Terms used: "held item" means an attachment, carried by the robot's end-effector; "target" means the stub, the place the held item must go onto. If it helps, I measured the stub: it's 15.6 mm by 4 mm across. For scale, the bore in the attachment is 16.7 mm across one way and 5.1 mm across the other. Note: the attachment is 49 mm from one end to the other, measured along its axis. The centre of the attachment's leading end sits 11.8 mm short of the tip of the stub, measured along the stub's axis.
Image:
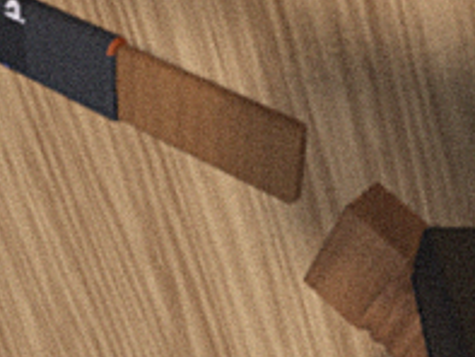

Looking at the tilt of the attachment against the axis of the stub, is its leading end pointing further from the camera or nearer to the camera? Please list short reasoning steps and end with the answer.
If it were straight, the attachment would be seen about 66° from end-on
It's seen about 80° from end-on
Its rear end leans 80 - 66 = 14° further from the camera, so its leading end points nearer to the camera
Answer: Nearer

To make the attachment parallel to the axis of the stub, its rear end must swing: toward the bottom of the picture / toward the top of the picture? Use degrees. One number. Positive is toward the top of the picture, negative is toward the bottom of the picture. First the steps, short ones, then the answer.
Leading end at (338, 232)
10 mm back along its center line: (386, 274)
If it were straight, that would be at (392, 259)
The difference has a component of 16.6 px toward the bottom of the picture
At about 6.54 px/mm, that's 16.6 / 6.54 = 2.5 mm
Its rear end leans asin(2.5 / 10) = 14° that way, so its leading end points toward the top of the picture
Answer: 14

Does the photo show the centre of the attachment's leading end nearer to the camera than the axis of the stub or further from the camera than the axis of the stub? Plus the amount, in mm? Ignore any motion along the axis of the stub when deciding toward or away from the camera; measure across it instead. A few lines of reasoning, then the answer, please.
Leading end at (338, 232), stub at (301, 166)
Gap along the axis ≈ 11.8 mm
Pushed straight on, it lands at (278, 202)
Its miss has a component of 4.0 px nearer to the camera
Scale that way ≈ 2.87 px/mm
Offset = 4.0 / 2.87 = 1.4 mm
Answer: Nearer, 1.4 mm

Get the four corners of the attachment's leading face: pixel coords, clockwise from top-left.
(344, 206), (378, 179), (333, 254), (301, 281)

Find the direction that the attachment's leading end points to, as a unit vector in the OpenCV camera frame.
[-0.70, -0.66, 0.28]
